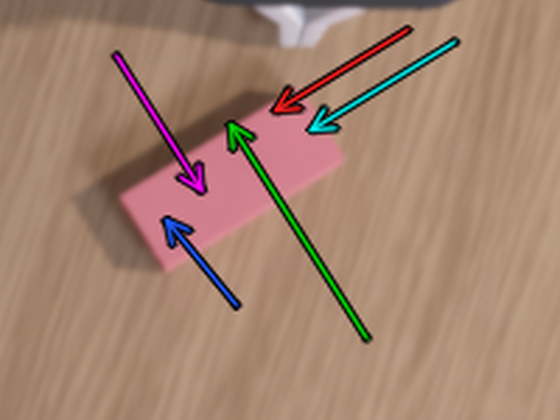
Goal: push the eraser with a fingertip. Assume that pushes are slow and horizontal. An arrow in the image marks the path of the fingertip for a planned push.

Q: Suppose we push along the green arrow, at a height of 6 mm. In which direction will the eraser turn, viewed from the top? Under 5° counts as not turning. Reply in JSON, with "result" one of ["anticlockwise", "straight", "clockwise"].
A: {"result": "anticlockwise"}
